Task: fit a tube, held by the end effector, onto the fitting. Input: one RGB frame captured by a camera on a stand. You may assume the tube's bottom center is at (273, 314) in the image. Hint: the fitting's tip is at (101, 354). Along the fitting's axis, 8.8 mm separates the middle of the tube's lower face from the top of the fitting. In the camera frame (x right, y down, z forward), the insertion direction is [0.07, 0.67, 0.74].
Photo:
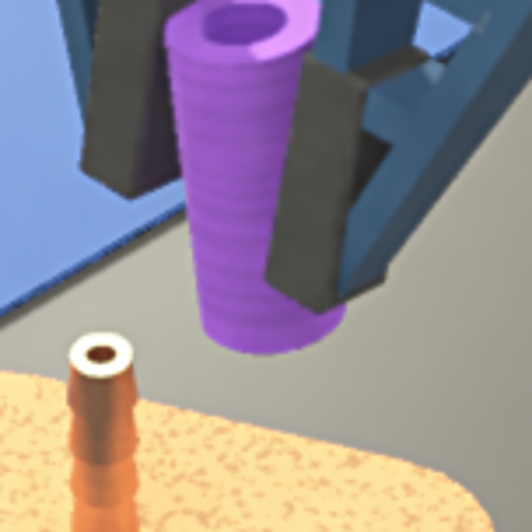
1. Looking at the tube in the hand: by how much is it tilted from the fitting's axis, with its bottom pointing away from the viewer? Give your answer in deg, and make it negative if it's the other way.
-6

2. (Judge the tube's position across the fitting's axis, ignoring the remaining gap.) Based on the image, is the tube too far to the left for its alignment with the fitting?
No

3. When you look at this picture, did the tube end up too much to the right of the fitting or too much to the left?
right

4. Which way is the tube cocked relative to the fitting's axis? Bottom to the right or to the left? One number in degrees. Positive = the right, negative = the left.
6

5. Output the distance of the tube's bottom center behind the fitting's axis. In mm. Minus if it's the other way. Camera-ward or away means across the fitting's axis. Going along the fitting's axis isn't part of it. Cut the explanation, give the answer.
-5.2

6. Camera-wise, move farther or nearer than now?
Farther

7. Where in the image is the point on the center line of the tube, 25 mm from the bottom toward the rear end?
(245, 44)

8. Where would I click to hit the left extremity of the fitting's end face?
(72, 354)

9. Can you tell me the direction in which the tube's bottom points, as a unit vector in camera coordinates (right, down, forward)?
[0.17, 0.74, 0.65]

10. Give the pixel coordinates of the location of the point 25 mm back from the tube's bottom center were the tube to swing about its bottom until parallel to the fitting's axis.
(281, 60)

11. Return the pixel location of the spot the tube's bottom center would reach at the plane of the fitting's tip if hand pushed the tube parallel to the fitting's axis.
(270, 394)
